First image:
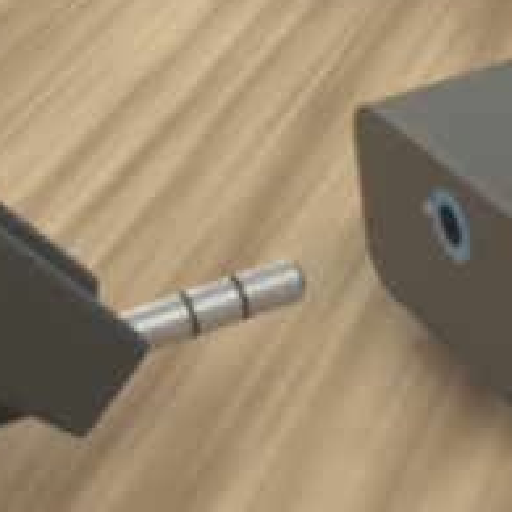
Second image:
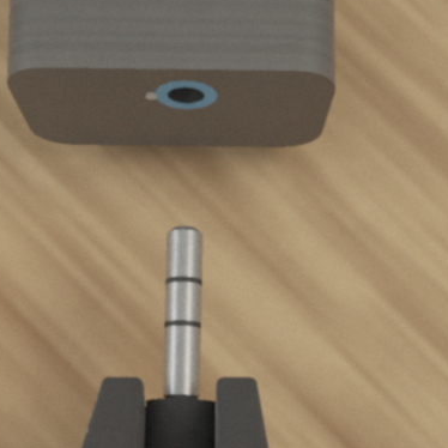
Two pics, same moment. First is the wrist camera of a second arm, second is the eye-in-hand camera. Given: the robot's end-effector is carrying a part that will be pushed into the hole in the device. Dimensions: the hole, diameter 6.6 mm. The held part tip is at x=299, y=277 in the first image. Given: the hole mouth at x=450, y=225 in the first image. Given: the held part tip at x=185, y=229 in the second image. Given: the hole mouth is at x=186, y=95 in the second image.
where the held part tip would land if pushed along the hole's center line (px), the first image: x=450, y=225
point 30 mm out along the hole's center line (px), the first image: x=261, y=290
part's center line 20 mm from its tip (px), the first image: x=166, y=322
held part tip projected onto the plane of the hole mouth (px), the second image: x=186, y=95
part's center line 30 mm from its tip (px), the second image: x=181, y=401
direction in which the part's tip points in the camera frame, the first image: [0.91, -0.23, 0.35]
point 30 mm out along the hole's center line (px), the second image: x=184, y=261
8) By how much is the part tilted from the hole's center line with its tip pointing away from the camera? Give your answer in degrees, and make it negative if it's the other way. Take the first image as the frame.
-1
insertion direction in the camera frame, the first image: [0.90, -0.23, 0.36]
